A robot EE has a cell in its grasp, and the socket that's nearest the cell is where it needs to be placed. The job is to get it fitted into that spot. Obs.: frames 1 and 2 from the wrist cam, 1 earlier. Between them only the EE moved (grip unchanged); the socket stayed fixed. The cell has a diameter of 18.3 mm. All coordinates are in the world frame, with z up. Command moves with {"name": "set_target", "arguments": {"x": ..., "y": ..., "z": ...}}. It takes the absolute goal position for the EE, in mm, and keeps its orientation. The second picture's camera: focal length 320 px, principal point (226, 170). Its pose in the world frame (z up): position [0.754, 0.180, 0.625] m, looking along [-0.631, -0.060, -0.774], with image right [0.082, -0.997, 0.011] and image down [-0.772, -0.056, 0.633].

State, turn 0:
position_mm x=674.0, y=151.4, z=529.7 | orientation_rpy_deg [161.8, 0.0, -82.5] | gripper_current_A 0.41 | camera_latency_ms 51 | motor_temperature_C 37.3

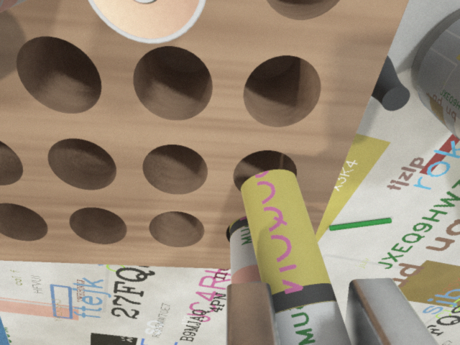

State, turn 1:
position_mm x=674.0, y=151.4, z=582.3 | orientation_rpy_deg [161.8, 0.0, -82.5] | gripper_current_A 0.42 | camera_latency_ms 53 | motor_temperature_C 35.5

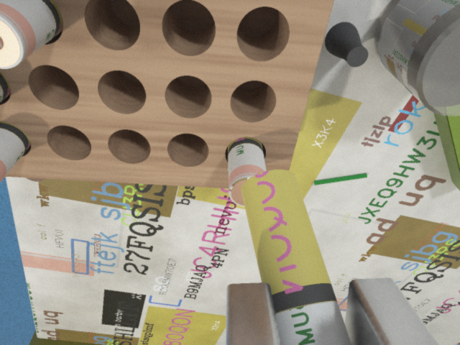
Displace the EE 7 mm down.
{"name": "set_target", "arguments": {"x": 674.0, "y": 151.4, "z": 575.3}}
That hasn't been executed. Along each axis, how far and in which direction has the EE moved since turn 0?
x=0.0, y=0.0, z=52.6
